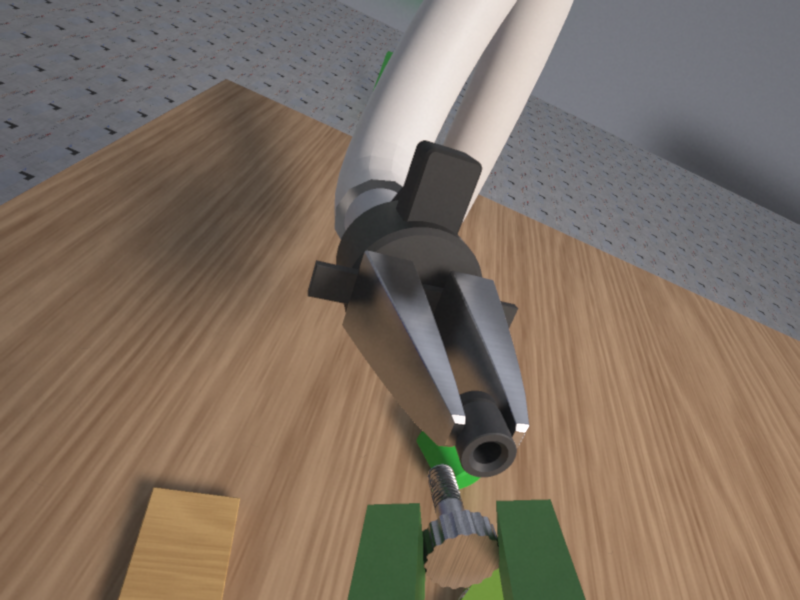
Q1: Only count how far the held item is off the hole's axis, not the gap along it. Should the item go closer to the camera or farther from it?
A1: Farther

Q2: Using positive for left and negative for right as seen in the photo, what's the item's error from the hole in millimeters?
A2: +16 mm

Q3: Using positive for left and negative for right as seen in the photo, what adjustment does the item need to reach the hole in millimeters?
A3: -16 mm
